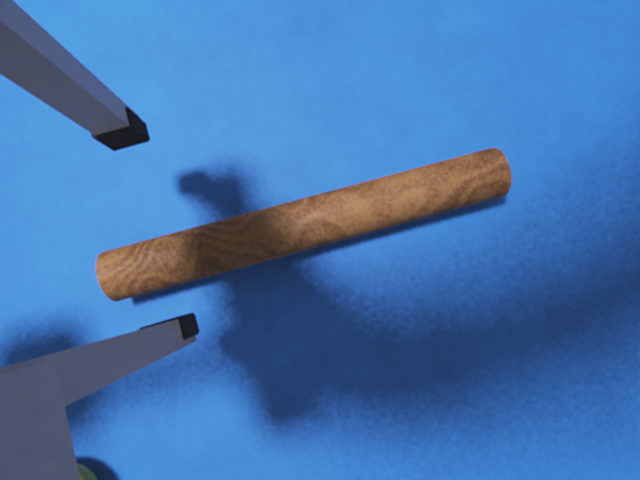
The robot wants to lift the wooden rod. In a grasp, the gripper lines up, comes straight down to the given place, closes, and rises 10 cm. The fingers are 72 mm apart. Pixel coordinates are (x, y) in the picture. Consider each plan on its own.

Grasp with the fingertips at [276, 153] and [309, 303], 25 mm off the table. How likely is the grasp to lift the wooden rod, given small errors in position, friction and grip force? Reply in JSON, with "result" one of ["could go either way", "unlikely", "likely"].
{"result": "unlikely"}

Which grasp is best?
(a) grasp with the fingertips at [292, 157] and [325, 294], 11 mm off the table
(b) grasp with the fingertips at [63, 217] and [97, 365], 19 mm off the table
(a)

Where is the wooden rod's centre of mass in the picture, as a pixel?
[307, 223]

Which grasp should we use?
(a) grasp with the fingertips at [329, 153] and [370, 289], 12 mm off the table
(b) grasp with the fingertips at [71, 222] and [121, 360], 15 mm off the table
(a)

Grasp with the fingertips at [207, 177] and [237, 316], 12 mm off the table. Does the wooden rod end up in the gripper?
Yes

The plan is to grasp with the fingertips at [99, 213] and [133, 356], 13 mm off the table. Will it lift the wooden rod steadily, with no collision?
Yes.
